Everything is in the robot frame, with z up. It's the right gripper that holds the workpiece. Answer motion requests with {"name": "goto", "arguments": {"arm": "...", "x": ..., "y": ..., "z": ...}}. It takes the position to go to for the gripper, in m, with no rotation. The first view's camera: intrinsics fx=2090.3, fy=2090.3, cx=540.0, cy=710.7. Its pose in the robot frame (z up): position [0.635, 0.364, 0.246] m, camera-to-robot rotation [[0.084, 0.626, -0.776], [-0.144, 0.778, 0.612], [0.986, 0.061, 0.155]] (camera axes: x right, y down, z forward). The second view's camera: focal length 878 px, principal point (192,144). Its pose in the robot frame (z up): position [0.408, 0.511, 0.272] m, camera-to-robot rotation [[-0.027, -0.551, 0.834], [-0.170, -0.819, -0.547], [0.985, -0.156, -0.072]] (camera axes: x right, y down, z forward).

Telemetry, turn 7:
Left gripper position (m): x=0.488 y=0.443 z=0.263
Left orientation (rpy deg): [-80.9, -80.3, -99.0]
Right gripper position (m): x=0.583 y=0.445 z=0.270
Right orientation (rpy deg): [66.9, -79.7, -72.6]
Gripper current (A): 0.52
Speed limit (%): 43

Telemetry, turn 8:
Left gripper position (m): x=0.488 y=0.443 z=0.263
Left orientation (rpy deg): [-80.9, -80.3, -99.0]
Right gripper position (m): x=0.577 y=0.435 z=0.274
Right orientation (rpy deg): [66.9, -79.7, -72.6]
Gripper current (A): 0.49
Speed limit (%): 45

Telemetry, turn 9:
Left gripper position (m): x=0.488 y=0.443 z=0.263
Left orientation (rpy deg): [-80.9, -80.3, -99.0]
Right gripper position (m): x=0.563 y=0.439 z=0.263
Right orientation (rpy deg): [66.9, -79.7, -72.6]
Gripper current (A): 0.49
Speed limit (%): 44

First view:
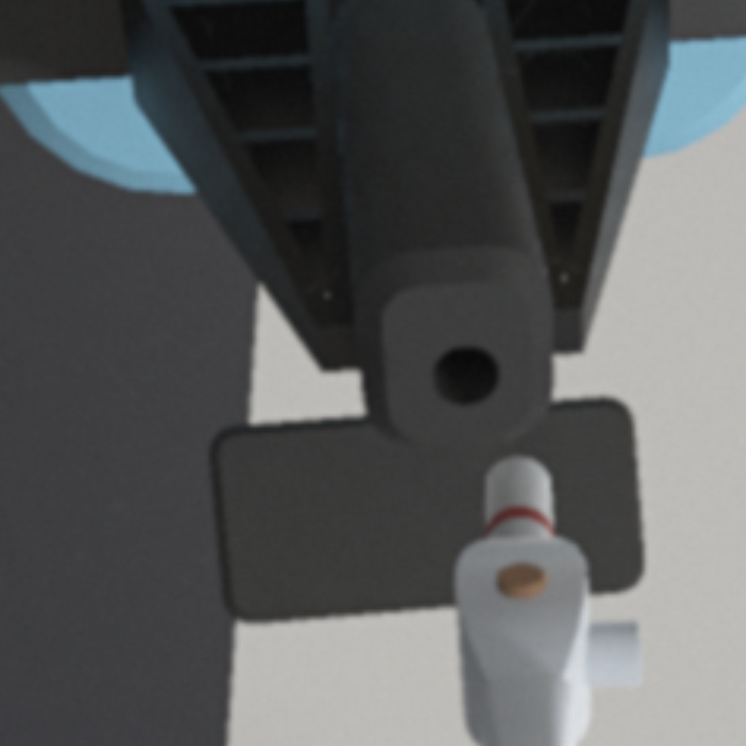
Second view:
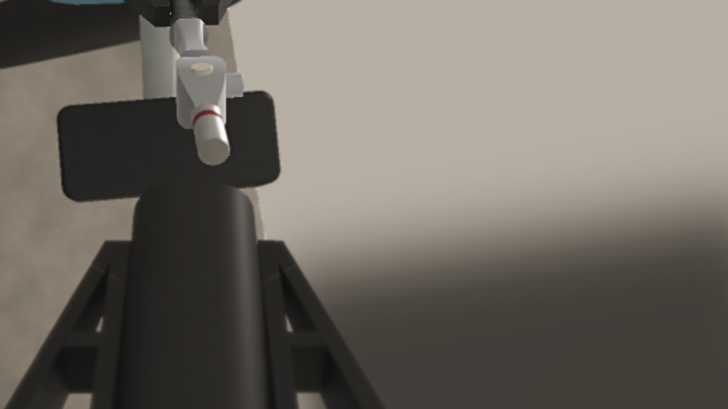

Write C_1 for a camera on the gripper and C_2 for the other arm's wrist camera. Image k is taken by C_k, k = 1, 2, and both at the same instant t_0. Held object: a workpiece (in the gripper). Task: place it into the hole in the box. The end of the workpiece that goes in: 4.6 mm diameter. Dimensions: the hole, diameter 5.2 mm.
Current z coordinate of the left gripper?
0.263 m
